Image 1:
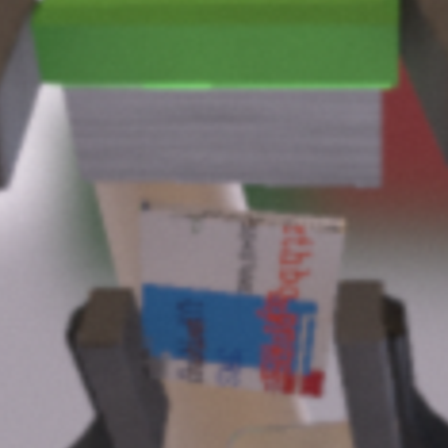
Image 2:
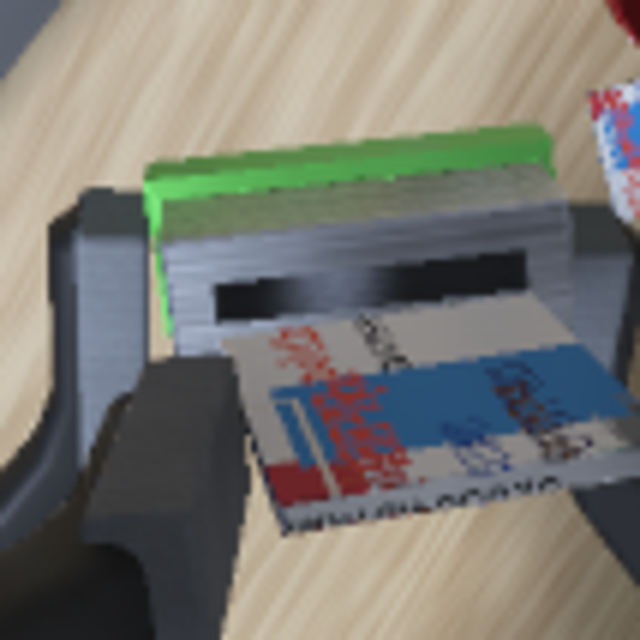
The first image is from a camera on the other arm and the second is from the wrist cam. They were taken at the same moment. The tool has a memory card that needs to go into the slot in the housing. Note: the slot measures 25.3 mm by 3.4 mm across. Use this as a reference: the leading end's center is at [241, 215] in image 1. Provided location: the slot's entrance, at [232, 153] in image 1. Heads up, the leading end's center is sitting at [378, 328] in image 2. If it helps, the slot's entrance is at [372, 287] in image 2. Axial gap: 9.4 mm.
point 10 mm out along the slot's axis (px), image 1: [239, 216]
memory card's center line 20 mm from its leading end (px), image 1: [235, 324]
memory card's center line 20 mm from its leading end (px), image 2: [437, 418]
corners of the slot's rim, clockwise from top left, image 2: [211, 284], [526, 250], [528, 290], [217, 325]
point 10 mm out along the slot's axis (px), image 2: [383, 325]
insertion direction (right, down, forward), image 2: [-0.12, -0.38, 0.92]
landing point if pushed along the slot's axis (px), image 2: [368, 292]
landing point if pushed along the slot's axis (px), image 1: [235, 155]
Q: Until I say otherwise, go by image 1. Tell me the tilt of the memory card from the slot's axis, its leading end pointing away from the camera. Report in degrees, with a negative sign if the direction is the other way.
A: -1
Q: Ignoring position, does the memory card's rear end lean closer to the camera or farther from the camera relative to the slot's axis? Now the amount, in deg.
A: 1 deg farther
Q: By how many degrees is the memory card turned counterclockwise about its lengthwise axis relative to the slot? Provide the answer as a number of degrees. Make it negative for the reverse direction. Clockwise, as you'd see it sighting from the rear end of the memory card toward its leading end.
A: 0
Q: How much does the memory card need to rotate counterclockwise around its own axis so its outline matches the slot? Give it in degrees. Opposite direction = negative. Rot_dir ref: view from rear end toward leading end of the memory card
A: 0
